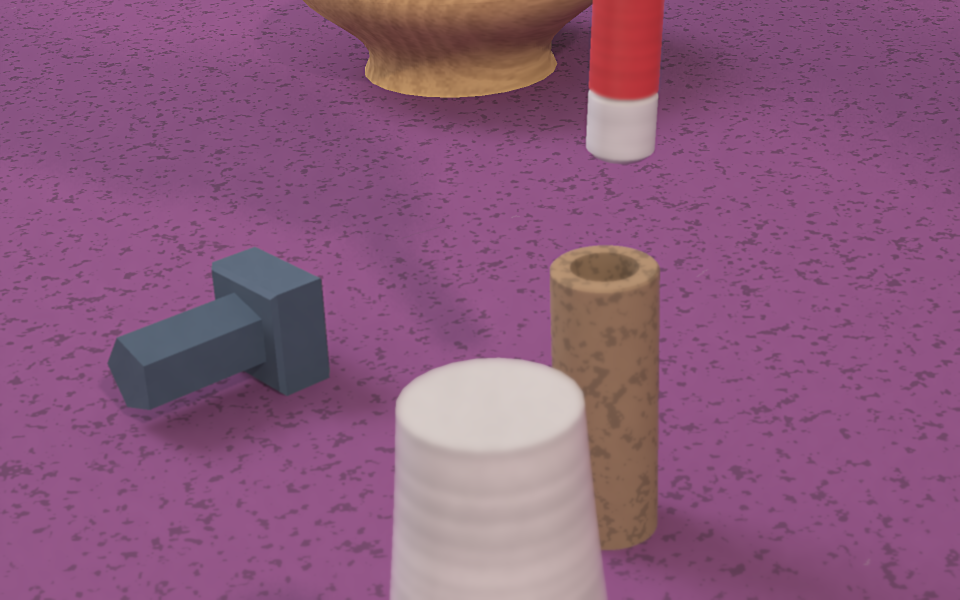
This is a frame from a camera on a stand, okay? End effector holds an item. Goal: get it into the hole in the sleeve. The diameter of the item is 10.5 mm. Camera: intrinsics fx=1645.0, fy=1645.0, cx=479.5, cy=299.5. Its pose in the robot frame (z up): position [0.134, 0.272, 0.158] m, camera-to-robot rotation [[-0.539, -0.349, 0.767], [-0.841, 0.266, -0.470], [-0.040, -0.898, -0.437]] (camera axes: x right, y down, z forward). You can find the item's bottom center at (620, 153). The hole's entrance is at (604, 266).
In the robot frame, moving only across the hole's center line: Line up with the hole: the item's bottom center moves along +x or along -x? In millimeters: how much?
+x, 0.5 mm
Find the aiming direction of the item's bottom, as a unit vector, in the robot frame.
[0.06, 0.03, -1.00]
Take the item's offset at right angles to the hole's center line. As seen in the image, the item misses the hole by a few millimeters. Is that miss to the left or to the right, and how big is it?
To the right, 2.5 mm
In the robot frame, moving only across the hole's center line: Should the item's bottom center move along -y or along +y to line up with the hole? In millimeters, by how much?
+y, 2.7 mm
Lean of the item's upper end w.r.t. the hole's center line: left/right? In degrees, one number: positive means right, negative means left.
3
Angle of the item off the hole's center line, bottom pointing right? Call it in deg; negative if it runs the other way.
-3
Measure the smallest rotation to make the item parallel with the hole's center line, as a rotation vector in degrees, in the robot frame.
[-1, 3, 0]
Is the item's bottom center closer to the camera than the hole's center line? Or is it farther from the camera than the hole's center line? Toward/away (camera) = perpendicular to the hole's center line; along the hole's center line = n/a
Farther
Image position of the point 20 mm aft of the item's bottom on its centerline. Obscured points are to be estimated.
(627, 28)
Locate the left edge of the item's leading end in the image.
(592, 152)
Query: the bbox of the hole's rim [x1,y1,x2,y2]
[569, 252, 639, 281]
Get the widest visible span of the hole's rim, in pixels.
70 px
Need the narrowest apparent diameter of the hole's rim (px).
29 px
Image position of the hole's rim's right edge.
(639, 266)
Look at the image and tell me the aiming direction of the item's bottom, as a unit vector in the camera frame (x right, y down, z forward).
[-0.01, 0.88, 0.47]
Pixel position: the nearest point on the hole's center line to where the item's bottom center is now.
(603, 156)
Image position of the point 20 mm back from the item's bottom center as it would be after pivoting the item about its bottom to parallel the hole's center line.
(619, 27)
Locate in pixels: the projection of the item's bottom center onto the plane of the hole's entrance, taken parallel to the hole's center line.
(620, 263)
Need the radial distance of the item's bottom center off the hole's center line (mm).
2.8 mm
